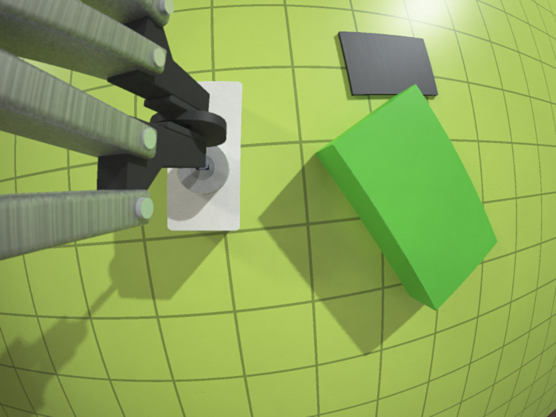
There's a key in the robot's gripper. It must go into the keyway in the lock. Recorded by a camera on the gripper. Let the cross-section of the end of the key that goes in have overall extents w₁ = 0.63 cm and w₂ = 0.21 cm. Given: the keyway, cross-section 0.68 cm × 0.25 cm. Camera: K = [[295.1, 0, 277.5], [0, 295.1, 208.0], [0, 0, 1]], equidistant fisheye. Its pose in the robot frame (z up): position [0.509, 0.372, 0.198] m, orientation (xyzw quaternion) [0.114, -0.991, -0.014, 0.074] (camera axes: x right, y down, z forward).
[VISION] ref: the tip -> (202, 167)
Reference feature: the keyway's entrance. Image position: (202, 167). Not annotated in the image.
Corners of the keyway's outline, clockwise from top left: (195, 164), (209, 164), (209, 170), (195, 170)
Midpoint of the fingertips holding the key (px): (194, 130)
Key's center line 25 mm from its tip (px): (196, 150)
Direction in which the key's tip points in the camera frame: [-0.15, 0.12, 0.98]

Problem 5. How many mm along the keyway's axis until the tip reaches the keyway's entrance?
Can't tell exactly when looking along the axis: roughly 0 to 8 mm. A look from the side would settle it.
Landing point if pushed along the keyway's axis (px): (202, 167)

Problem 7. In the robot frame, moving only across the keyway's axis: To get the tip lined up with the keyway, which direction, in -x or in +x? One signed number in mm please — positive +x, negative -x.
0

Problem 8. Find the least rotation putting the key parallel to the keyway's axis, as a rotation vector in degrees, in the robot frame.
[-9, -2, 0]

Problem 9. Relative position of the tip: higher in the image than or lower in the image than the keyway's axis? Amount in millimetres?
0 mm

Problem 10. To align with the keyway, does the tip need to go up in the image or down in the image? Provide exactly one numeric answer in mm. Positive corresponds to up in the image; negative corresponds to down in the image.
0

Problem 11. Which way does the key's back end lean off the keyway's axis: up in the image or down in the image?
Up

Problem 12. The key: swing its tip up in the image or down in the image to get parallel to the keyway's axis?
Up

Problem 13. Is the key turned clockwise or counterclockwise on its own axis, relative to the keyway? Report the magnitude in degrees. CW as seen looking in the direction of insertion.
1° clockwise

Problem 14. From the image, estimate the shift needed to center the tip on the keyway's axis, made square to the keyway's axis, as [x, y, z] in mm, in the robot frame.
[0.1, 0.0, 0.0]

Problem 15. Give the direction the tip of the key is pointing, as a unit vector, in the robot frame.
[-0.03, 0.16, -0.99]

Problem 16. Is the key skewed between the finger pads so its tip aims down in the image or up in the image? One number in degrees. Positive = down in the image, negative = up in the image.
10
